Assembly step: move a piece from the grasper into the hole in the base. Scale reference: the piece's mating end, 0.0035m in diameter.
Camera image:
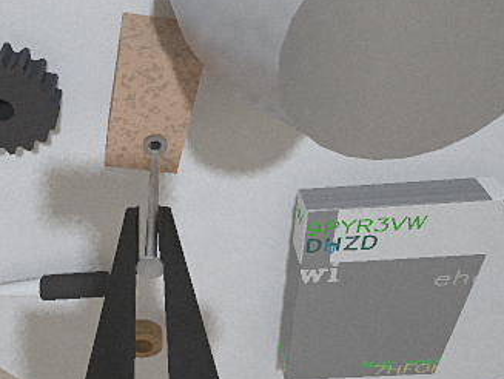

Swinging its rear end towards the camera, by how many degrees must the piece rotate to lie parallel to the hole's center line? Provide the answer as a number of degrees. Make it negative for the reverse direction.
-4.4
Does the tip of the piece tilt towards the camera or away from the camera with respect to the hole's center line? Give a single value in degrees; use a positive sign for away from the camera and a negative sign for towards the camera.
4.4
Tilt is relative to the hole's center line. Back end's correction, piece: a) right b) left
a
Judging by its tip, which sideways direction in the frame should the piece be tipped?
Left
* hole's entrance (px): [155, 146]
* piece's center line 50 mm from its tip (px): [151, 253]
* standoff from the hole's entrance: 3.1 mm
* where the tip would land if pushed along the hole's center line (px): [155, 145]
